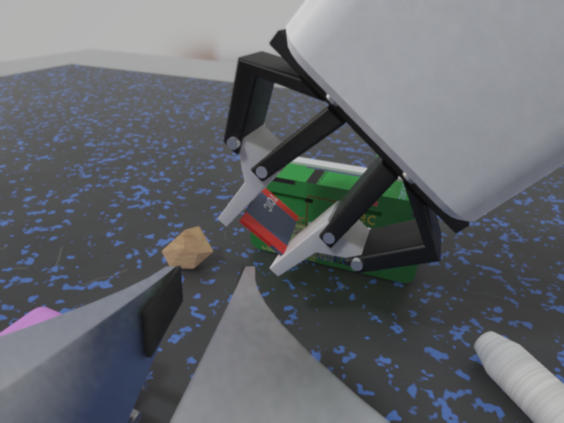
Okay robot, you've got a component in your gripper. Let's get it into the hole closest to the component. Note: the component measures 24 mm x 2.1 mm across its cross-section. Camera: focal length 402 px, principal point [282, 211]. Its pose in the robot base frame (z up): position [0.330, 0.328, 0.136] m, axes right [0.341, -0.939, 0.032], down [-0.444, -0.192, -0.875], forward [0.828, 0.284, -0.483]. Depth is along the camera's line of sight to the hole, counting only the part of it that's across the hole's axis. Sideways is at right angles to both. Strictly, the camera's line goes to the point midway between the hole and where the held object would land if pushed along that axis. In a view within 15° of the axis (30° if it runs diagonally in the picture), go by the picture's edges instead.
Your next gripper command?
Swing the component's rear end 6.9° left, pivoting on its leading end. Turn it 38.5° counterclockwise, as seen from its rear end. Shift the component 3 mm right and 4 mm farther from the camera. Then push it straight in.
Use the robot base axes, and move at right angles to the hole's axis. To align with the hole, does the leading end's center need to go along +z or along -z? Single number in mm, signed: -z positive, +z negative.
5
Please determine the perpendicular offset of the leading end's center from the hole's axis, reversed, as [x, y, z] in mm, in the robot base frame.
[0.0, -0.4, -5.1]
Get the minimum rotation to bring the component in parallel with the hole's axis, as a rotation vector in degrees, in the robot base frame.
[0, 2, -7]
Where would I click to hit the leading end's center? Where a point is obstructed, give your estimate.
[279, 202]
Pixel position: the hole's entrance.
[290, 197]
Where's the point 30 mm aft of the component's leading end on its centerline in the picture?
[263, 235]
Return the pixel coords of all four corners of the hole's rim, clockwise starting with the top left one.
[269, 191], [313, 199], [312, 203], [269, 195]
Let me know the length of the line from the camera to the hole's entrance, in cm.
21.5 cm
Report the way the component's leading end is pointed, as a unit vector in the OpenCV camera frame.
[0.23, -0.50, 0.83]
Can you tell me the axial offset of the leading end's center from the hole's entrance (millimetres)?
17 mm
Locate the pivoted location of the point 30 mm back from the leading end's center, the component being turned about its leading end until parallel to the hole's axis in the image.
[255, 231]
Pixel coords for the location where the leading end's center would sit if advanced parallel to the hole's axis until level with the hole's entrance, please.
[290, 188]
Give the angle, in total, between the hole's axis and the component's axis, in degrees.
7.0°
